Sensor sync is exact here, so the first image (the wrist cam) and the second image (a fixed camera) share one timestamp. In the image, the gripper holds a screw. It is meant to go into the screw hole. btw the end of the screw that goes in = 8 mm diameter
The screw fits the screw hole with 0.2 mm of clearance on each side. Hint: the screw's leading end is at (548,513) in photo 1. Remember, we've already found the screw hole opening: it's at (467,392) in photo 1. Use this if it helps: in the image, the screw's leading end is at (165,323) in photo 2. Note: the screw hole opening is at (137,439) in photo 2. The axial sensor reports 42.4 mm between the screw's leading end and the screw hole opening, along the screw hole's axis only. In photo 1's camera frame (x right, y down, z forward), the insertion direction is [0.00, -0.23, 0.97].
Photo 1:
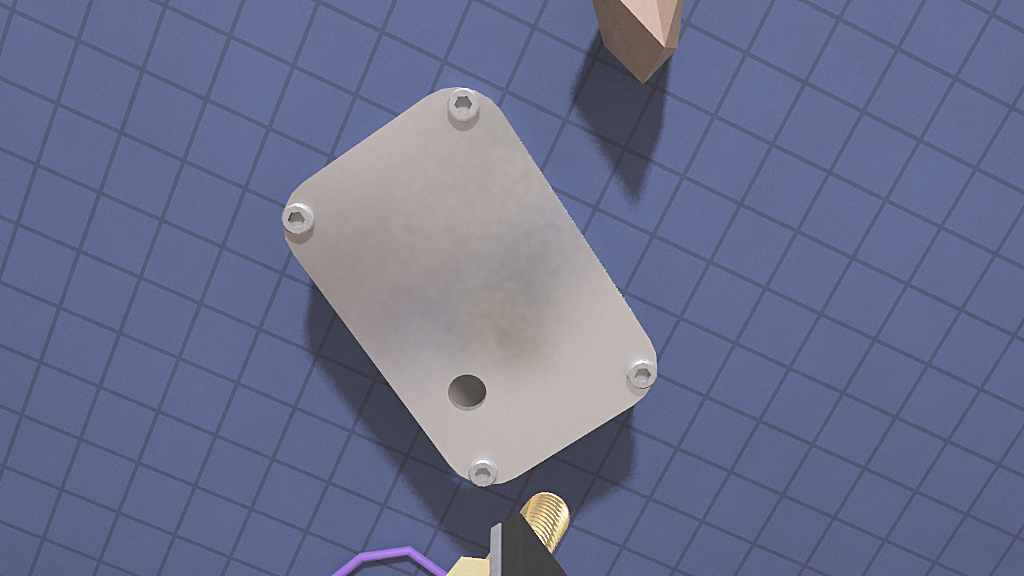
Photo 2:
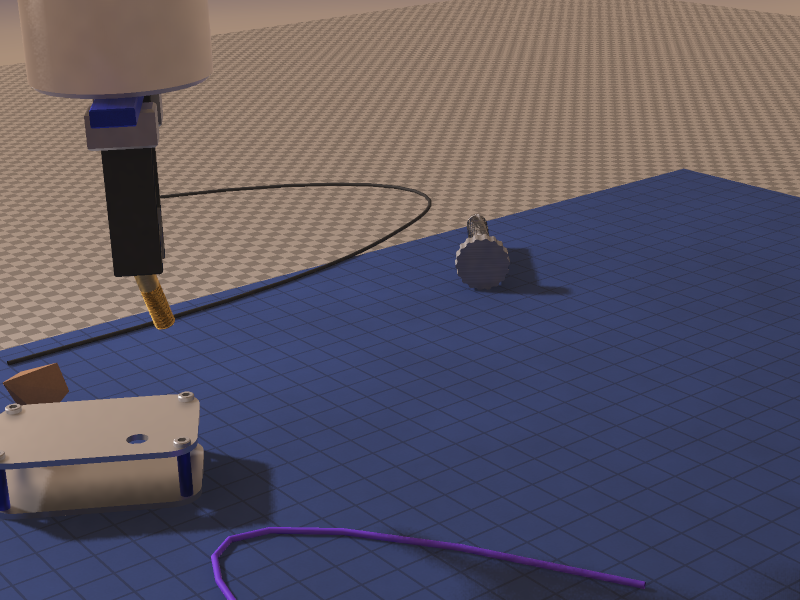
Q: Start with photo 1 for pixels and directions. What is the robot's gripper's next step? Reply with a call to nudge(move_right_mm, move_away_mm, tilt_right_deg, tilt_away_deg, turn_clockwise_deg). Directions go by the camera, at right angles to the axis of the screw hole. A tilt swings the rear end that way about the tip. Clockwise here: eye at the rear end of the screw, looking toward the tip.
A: nudge(-15.7, -6.0, 19, 4, 0)
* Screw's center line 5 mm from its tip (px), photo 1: (539,525)
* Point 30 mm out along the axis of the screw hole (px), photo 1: (459,449)
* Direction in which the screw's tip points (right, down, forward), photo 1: [0.31, -0.15, 0.94]
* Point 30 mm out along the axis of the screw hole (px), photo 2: (129,366)
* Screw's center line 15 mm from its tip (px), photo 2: (152,292)
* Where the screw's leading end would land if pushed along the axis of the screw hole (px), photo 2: (174,425)
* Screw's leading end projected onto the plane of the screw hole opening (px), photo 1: (538,418)
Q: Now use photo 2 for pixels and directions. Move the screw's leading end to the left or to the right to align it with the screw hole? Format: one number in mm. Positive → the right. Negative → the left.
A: -15
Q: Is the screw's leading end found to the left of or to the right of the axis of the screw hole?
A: Right
